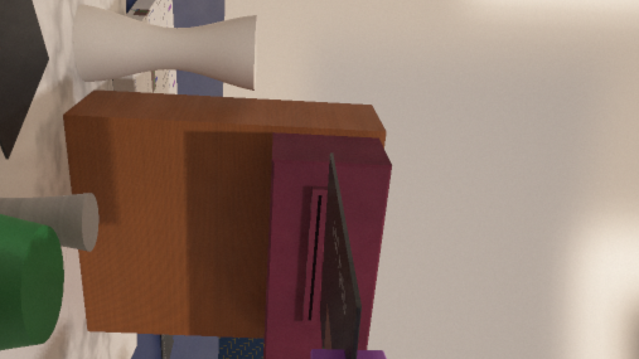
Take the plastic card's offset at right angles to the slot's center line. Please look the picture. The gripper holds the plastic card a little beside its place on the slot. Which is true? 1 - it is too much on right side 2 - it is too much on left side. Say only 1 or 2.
1

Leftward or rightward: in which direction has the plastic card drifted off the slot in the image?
Rightward

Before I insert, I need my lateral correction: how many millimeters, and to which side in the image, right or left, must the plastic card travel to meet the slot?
4.8 mm, left

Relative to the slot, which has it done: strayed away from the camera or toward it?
toward

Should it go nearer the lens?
No

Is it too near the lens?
Yes
